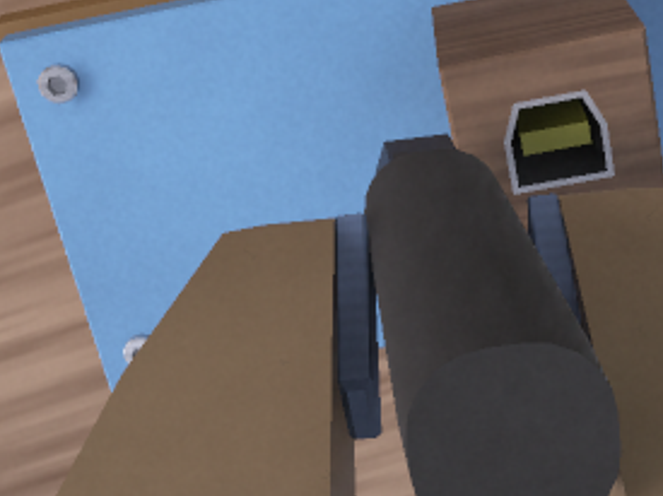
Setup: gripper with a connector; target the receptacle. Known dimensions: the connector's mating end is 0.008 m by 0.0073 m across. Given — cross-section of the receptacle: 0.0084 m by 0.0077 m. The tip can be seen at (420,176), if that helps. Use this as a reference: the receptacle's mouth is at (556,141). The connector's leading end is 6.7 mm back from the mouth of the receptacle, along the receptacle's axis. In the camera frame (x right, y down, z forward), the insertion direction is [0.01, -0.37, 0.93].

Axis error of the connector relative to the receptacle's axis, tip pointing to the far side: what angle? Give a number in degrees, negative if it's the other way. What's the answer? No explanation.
5
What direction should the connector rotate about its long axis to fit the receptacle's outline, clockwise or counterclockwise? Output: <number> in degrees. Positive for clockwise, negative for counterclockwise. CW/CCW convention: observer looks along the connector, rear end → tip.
-5
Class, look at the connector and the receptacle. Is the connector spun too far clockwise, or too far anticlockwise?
clockwise
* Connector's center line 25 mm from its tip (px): (452,269)
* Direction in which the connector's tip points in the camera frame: [-0.06, -0.26, 0.96]
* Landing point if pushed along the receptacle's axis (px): (418,150)
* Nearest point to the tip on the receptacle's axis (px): (565,167)
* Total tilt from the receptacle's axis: 8°
